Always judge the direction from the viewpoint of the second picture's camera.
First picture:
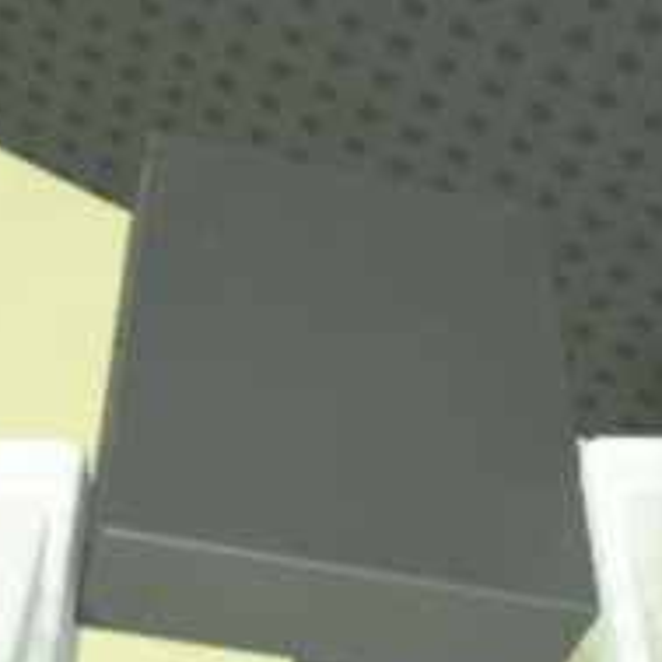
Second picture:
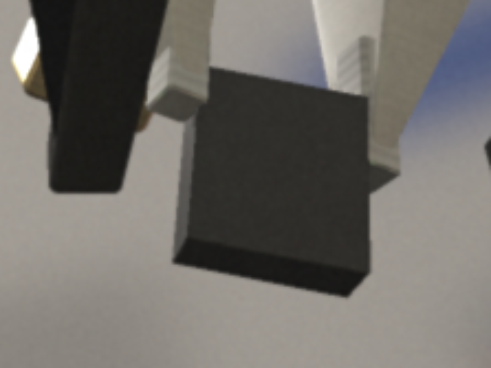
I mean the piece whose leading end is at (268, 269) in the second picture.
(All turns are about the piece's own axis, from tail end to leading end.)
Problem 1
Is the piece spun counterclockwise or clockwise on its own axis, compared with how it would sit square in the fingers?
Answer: counterclockwise
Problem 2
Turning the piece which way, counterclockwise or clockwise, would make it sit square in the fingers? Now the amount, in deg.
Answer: 16° clockwise
